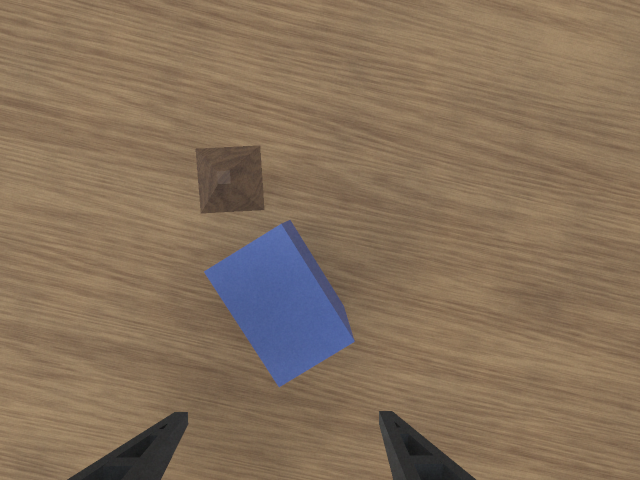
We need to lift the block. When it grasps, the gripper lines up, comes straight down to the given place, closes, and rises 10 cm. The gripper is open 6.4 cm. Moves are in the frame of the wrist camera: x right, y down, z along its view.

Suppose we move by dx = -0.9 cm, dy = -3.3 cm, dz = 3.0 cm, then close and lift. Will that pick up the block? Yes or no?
No

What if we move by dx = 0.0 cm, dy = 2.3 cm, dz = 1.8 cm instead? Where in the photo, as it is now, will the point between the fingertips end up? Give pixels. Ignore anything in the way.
(288, 454)

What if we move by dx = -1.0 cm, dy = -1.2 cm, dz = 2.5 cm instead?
(264, 359)

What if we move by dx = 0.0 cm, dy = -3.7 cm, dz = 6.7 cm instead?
(296, 285)

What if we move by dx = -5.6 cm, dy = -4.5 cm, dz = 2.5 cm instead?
(150, 277)

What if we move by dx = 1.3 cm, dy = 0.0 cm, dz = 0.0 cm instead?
(322, 417)

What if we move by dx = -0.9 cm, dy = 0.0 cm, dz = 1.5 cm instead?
(263, 398)

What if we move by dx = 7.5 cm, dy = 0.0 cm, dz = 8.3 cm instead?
(433, 347)

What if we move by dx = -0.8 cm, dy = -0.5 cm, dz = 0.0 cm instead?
(260, 403)
